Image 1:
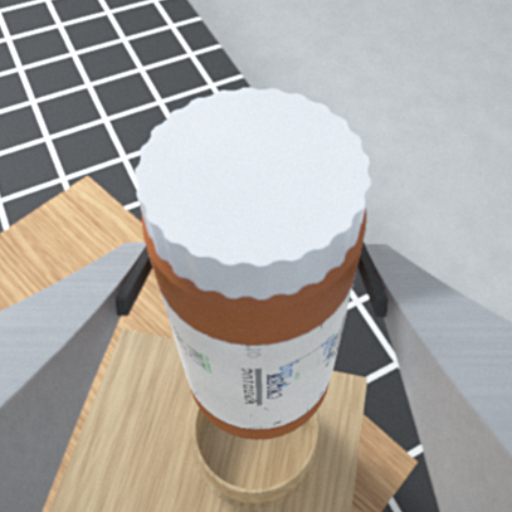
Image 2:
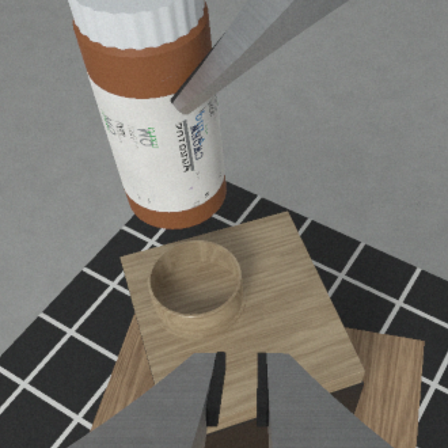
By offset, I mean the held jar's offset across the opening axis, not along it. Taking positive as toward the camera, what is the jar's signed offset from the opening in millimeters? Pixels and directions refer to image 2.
-2.8 mm

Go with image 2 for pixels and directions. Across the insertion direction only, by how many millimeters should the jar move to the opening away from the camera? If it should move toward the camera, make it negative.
-2.8 mm

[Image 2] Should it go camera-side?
Yes.
